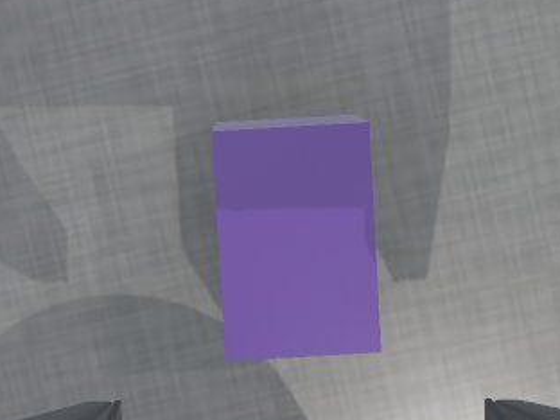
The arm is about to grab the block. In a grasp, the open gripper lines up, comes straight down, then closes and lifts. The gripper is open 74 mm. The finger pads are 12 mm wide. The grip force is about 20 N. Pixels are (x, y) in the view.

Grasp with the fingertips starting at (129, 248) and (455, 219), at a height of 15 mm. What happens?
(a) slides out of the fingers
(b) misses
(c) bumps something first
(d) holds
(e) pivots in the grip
d
